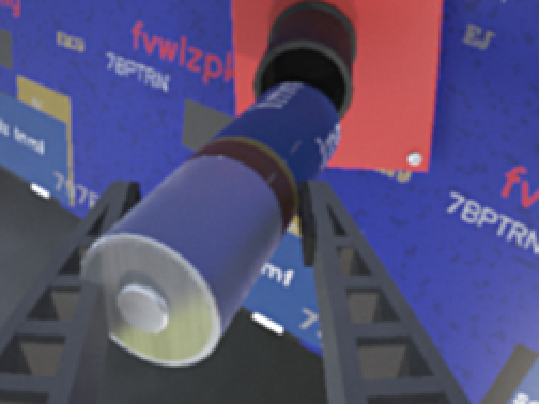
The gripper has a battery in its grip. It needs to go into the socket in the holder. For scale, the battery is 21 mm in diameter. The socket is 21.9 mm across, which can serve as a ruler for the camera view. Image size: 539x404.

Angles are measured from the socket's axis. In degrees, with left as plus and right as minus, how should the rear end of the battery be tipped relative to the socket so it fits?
-12°

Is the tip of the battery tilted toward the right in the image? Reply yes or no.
yes

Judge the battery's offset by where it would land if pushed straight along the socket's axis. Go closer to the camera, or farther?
Closer.
